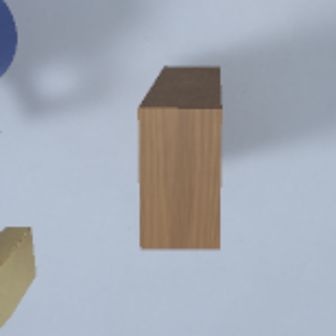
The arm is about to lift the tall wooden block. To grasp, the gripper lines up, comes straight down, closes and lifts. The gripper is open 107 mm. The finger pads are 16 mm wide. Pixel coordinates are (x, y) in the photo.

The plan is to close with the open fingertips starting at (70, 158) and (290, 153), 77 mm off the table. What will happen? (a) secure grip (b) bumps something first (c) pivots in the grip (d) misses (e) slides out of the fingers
a
